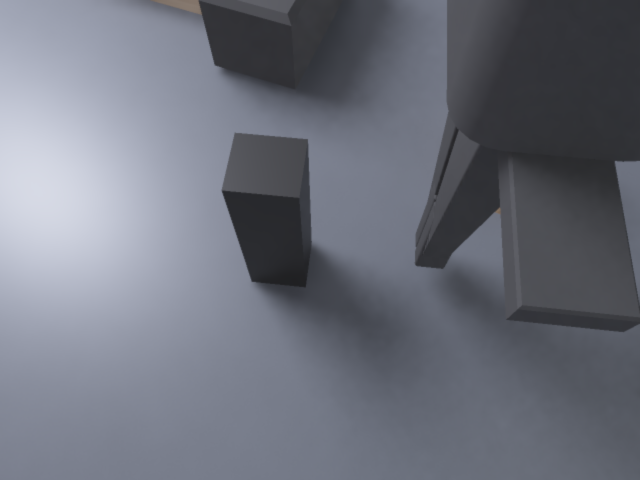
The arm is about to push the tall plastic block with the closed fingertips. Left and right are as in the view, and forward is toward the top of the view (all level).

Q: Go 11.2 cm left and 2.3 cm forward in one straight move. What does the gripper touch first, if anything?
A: The tall plastic block
